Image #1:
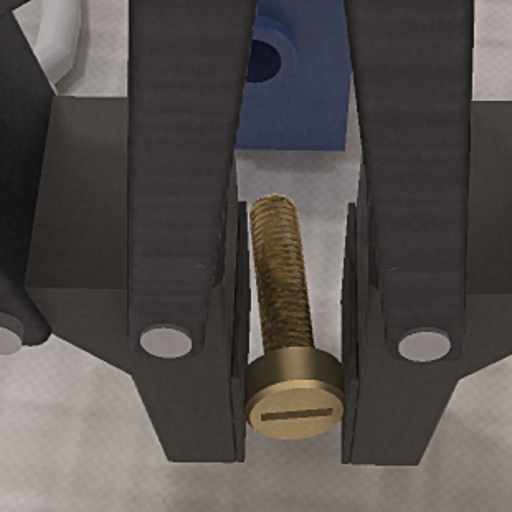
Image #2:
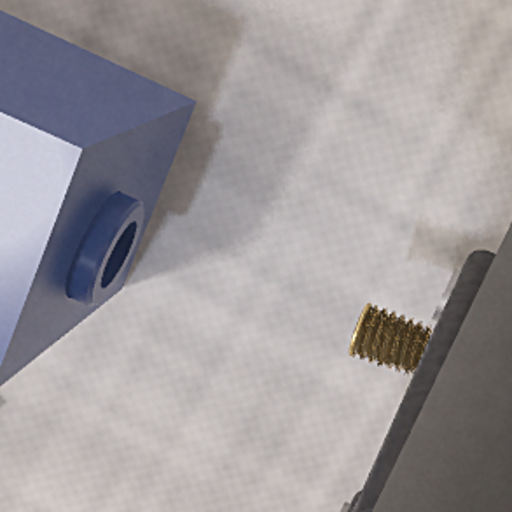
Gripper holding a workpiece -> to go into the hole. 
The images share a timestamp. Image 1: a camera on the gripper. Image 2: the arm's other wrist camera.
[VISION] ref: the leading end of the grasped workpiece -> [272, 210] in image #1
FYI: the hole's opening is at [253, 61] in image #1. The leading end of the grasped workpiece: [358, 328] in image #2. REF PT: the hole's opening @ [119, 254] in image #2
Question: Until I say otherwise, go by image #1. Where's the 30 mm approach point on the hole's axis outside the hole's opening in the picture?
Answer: [245, 251]

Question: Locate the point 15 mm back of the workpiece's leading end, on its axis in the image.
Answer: [284, 308]

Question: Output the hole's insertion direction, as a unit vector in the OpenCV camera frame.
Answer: [0.02, -0.92, 0.39]

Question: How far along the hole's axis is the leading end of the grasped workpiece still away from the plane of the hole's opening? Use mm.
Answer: 24.2 mm

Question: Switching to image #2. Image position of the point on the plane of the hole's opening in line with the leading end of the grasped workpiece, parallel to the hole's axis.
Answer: [128, 227]

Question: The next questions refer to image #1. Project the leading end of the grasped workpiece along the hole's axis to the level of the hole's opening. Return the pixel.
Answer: [277, 60]

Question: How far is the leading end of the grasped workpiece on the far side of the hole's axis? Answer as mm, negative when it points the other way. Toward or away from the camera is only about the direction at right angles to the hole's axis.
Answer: -0.5

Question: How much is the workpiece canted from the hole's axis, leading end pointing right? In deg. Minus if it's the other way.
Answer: -6

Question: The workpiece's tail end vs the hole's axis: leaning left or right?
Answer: Right

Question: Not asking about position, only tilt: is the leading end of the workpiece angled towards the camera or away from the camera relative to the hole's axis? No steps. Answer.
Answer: Away

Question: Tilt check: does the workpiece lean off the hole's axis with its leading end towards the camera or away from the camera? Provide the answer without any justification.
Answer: Away

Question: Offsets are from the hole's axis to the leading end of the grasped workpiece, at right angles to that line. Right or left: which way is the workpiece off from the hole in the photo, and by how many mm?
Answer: Right, 3.1 mm

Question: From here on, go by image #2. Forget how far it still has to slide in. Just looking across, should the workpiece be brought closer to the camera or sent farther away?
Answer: farther away

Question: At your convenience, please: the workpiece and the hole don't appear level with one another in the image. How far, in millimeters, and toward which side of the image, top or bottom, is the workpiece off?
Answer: Toward the top, 2.8 mm

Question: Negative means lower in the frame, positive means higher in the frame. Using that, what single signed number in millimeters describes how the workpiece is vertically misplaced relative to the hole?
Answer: +2.8 mm
